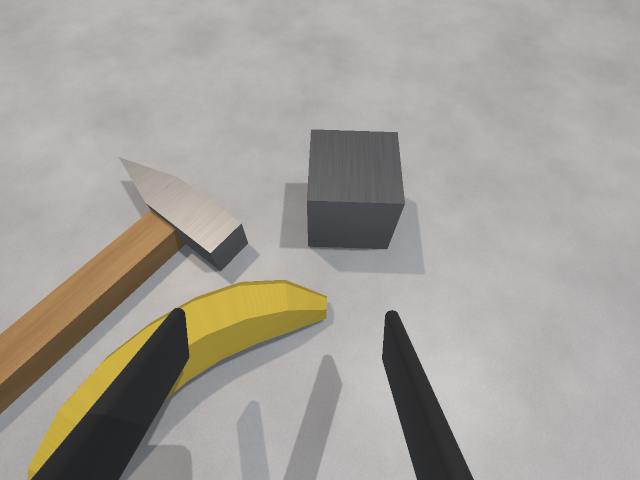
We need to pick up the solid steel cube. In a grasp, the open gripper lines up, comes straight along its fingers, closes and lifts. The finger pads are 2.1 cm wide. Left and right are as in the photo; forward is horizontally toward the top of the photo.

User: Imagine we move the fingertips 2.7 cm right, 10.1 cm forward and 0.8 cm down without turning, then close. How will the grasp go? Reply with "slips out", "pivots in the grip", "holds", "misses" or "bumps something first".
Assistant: holds

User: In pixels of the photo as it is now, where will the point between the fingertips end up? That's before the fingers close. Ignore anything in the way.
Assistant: [350, 138]

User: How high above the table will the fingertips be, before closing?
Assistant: 4.2 cm
